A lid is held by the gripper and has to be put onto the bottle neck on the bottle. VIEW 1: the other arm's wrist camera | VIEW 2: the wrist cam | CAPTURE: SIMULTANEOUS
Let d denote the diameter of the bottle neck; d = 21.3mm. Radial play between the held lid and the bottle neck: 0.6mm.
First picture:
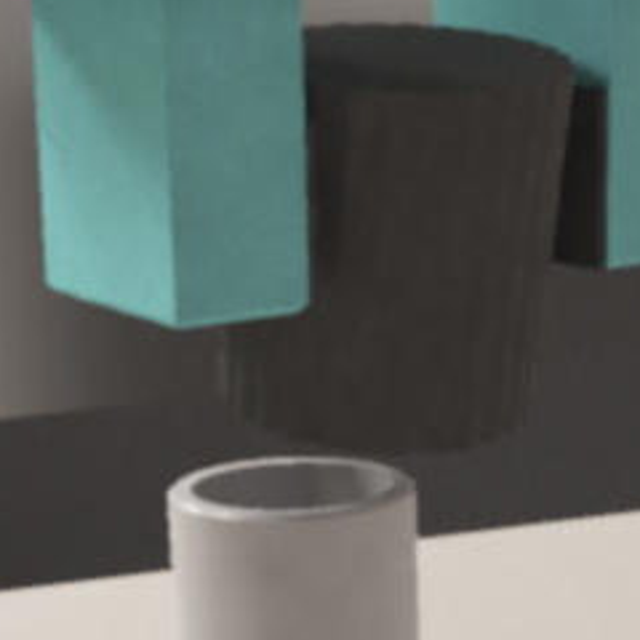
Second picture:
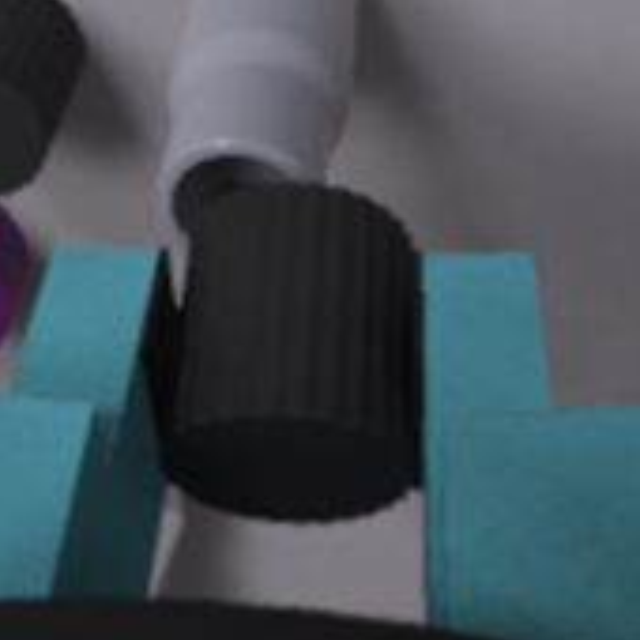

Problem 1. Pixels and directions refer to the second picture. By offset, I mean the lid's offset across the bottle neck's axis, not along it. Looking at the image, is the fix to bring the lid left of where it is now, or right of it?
The fix is to bring it left.
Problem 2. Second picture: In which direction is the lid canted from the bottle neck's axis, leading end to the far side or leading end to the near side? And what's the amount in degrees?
13° to the near side
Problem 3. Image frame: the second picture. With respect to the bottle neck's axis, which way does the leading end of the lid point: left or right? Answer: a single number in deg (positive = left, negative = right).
2
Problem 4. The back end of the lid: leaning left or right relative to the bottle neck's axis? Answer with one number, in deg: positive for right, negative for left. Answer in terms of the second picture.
2
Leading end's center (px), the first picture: [371, 392]
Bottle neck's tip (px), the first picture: [289, 484]
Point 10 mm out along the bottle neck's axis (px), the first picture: [284, 373]
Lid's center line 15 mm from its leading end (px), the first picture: [386, 229]
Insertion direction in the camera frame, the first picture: [0.08, 0.98, 0.18]
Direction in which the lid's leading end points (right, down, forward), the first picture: [0.01, 0.92, 0.39]
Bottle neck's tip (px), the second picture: [239, 210]
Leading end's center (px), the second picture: [302, 251]
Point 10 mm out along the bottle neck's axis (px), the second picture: [230, 262]
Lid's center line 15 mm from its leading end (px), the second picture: [294, 357]
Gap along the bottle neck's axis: 7.2 mm
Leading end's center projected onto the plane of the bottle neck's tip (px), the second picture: [306, 214]
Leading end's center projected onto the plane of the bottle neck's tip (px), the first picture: [374, 471]
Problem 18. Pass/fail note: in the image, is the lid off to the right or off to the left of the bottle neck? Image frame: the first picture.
Off to the right
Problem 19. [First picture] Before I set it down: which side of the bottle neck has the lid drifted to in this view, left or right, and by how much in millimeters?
Right, 7.4 millimeters
